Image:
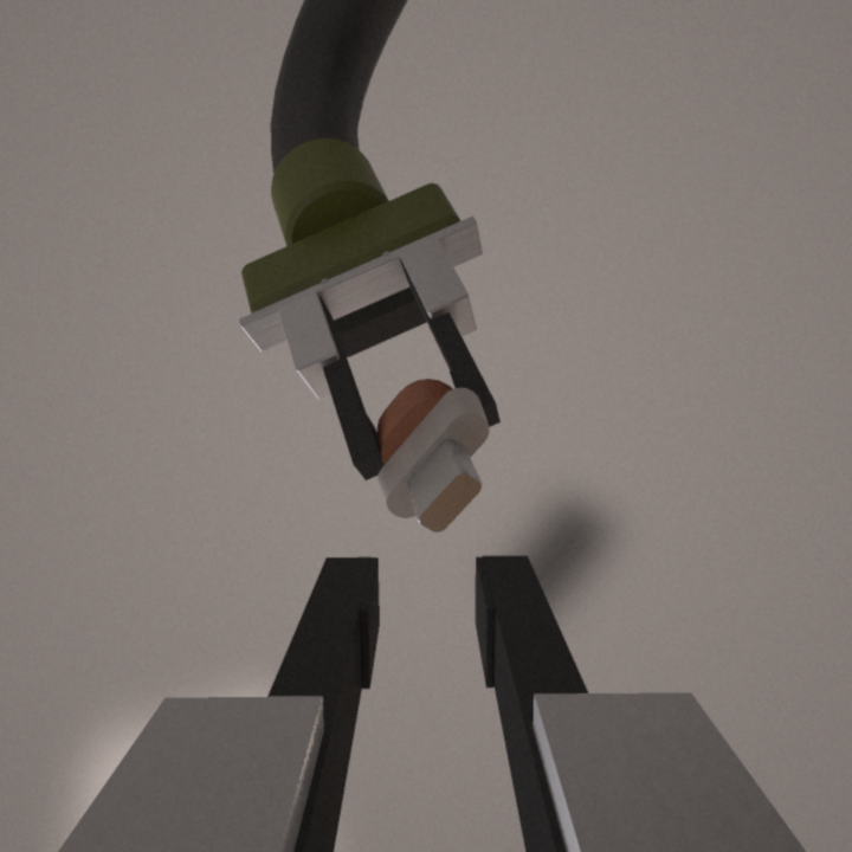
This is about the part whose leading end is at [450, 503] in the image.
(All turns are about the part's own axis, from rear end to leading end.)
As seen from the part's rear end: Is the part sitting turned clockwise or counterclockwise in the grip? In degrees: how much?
29° clockwise
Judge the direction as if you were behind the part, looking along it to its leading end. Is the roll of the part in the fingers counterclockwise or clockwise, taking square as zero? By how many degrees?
29° clockwise
